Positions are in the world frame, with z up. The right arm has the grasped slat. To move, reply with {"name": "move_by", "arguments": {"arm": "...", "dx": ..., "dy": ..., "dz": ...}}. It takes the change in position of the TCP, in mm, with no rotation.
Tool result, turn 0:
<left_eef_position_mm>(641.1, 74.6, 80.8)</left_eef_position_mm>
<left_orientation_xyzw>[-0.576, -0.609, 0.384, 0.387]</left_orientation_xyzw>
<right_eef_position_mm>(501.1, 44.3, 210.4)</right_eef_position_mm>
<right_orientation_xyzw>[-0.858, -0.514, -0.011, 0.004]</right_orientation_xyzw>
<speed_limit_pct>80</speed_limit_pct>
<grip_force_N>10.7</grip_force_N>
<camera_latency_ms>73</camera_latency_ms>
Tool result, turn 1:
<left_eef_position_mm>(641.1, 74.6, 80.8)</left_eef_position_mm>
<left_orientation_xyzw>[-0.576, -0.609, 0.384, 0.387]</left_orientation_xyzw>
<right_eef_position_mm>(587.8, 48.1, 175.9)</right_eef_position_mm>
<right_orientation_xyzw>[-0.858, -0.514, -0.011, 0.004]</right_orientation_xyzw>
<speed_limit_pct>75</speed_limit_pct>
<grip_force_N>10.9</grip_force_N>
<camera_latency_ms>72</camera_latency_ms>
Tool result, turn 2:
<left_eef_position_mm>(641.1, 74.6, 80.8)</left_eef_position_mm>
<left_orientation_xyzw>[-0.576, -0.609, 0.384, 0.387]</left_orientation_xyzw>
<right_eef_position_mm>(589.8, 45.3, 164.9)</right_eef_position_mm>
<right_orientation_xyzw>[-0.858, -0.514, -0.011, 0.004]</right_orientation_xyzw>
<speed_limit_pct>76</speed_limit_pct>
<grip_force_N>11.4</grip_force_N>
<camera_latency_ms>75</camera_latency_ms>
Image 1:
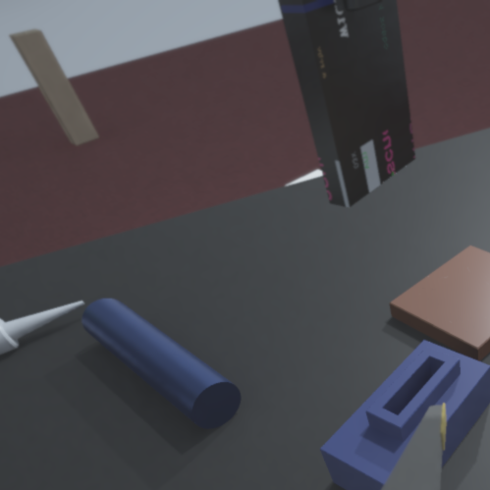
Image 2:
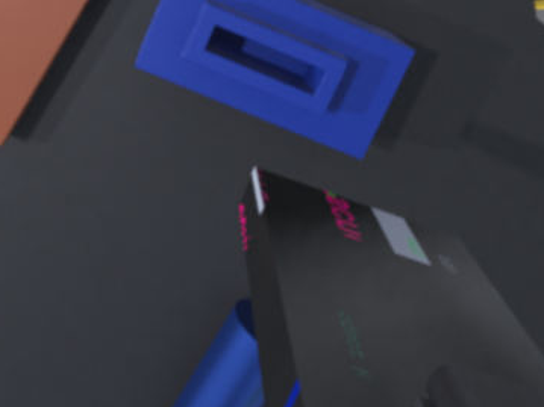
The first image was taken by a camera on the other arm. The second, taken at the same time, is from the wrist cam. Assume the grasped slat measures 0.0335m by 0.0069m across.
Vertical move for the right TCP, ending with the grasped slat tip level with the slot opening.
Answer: {"name": "move_by", "arguments": {"arm": "right", "dx": 0.0, "dy": 0.0, "dz": -89.1}}
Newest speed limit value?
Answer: 76%
